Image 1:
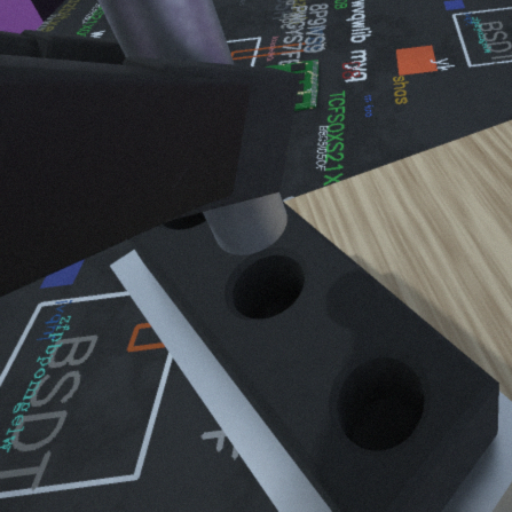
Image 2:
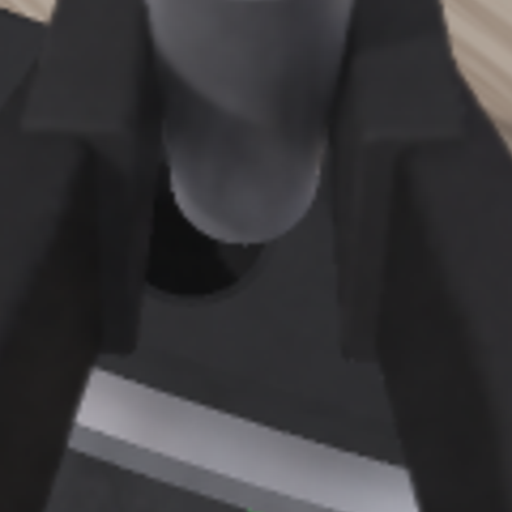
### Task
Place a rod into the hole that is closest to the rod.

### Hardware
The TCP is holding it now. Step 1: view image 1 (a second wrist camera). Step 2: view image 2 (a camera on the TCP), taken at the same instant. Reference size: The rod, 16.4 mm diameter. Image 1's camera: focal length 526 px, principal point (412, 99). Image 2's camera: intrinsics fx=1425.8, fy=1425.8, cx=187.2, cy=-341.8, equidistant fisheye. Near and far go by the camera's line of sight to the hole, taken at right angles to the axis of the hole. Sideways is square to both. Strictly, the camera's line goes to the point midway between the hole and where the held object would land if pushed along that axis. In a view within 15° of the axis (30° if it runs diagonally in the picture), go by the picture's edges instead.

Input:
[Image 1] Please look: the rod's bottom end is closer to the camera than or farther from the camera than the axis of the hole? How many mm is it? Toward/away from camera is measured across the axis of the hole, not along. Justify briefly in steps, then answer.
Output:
Image 1: tip at (252, 225), hole at (267, 282)
Image 2: tip at (244, 174), hole at (191, 221)
Let g be the gap along the axis, d the offset away from image 1's camera, and s the offset to the right in image 1
s ≈ 2.0 mm
In image 1 it looks 13.1 mm out along the axis: 0.62 g + 0.78 d - 0.01 s = 13.1
In image 2 it looks 6.5 mm across the axis (right is positive): -0.75 d + 0.66 s = 6.5
Solving: g = 29.9 mm, d = -6.9 mm
So: 6.9 mm closer
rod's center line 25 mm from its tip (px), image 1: (219, 147)
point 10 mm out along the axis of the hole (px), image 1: (257, 260)
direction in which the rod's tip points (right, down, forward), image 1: [0.09, 0.79, 0.61]
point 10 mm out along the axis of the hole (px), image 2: (189, 201)
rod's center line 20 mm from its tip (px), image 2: (246, 117)
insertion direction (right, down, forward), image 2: [0.03, 0.61, 0.79]
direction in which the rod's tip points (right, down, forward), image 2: [0.03, 0.61, 0.79]
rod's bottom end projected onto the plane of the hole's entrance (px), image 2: (242, 238)
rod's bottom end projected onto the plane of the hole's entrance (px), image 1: (282, 297)
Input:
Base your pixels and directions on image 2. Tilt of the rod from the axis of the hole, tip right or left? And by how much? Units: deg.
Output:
0°
